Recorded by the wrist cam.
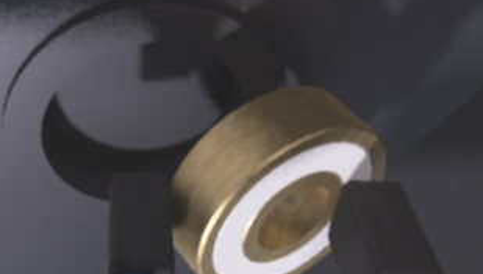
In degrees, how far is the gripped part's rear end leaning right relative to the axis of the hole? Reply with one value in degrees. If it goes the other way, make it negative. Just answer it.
21
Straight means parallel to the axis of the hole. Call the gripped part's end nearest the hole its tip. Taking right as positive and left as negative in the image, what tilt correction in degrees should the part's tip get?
21°
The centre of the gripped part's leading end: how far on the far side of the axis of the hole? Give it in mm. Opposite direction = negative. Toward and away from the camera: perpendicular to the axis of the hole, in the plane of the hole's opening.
4
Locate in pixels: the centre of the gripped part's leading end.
(253, 177)
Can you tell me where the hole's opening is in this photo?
(142, 130)
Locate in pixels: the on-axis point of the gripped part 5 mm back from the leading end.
(278, 203)
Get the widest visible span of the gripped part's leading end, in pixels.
216
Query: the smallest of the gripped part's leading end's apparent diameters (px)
116
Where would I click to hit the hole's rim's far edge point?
(163, 197)
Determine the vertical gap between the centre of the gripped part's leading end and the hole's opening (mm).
9
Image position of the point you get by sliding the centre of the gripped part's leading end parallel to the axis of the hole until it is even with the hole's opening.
(238, 129)
